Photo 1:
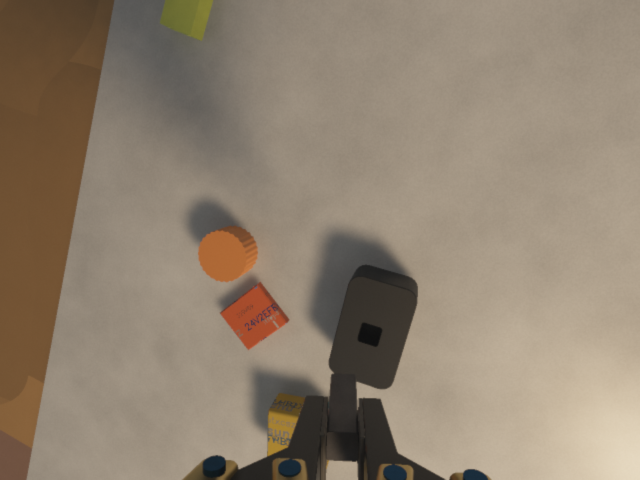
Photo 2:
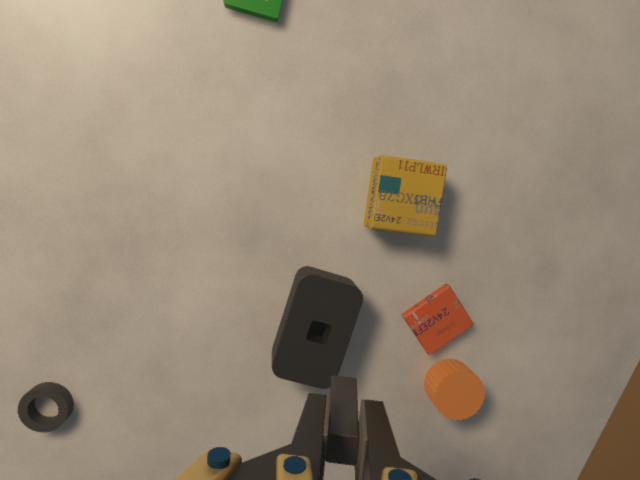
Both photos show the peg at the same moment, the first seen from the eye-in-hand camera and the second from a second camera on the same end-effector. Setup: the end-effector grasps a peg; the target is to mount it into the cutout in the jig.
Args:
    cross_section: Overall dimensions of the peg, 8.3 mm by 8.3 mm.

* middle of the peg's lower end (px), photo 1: [343, 385]
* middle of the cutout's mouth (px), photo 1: [369, 334]
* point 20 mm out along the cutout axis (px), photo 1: [363, 355]
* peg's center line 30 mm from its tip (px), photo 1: [342, 443]
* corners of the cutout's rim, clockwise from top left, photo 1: [361, 321], [383, 328], [377, 347], [356, 340]
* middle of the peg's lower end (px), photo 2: [343, 387]
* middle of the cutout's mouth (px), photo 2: [318, 332]
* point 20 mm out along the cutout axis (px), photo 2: [324, 350]
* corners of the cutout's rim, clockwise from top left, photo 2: [311, 319], [332, 325], [325, 345], [305, 339]
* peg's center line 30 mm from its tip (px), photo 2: [342, 446]
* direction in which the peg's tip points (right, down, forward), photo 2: [0.07, -0.16, 0.99]
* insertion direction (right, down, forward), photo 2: [-0.10, -0.13, 0.99]
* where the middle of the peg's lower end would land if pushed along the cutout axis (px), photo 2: [325, 337]
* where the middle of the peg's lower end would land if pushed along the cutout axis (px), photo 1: [362, 329]
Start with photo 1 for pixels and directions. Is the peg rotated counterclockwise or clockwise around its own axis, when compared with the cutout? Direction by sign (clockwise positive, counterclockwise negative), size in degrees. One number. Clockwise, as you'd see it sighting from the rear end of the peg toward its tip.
-13
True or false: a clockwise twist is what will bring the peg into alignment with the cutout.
True
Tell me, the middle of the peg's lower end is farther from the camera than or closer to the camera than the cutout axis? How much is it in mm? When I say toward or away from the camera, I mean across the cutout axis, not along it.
closer, 1.2 mm
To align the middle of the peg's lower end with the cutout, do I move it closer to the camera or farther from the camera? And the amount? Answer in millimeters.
farther, 1.2 mm
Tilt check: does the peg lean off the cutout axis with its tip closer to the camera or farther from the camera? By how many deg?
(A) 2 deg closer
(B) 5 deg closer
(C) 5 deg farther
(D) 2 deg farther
C
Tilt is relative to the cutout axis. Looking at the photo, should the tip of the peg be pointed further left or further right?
It should be pointed further right.
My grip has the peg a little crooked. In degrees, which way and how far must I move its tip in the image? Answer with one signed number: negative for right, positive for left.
-9°
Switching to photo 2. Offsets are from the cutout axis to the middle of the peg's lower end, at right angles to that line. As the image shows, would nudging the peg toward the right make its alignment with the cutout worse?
Yes
